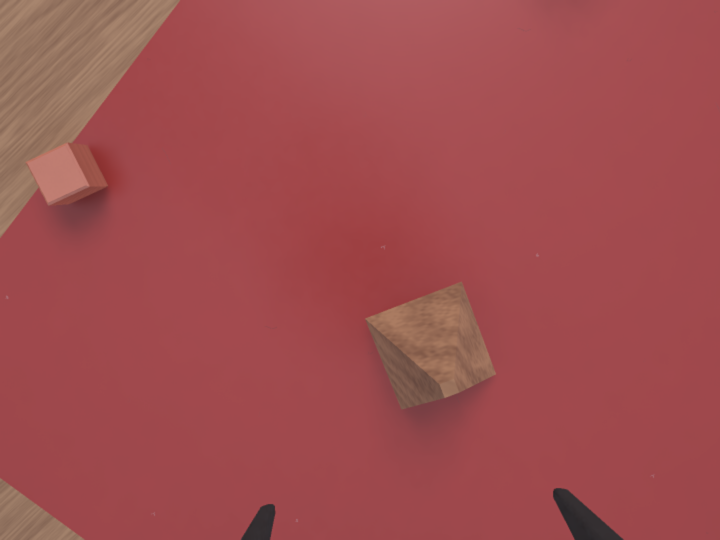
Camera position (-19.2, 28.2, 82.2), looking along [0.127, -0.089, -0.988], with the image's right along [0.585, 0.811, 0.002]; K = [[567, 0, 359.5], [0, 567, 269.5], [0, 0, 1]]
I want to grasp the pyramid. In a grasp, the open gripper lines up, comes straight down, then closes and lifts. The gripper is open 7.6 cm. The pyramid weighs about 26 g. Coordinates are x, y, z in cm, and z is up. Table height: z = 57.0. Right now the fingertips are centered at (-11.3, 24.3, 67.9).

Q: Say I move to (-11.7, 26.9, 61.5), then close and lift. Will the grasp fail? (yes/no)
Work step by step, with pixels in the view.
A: Open fingertips: (347, 370) and (547, 358)
Their height above the table: 4.5 cm
Way in: clear.
The fingers overlap it by 0.6 cm from their tips.
They meet a corner or a slope.
That's too steep for friction to hold.
Answer: yes

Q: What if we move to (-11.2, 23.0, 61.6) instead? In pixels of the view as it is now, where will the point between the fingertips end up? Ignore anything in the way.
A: (372, 431)

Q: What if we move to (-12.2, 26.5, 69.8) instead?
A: (477, 467)

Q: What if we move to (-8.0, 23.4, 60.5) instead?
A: (425, 473)
